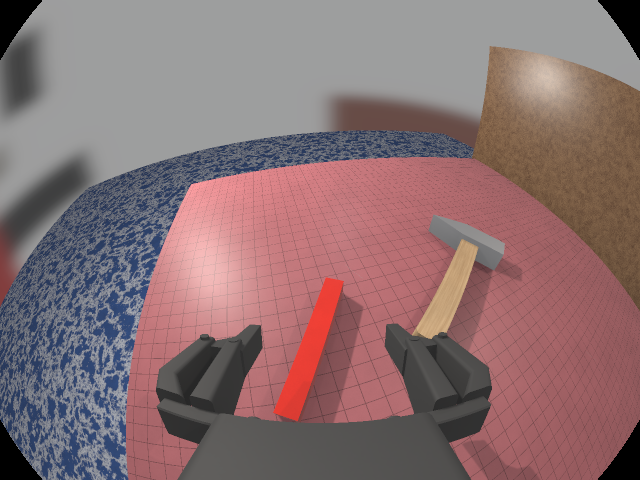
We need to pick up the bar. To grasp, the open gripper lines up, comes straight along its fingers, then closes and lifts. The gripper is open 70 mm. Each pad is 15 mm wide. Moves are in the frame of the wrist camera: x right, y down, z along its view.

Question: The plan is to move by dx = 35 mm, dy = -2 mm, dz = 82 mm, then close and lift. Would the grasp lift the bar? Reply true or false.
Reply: false

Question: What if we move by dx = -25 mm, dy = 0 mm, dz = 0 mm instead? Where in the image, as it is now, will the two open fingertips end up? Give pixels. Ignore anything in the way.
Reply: (221, 332) and (341, 338)

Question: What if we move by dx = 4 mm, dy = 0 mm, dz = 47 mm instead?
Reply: (281, 312) and (373, 311)

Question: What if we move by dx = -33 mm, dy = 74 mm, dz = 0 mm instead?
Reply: (228, 419) and (326, 428)

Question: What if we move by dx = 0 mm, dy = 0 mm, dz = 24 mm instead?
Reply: (270, 322) and (375, 322)
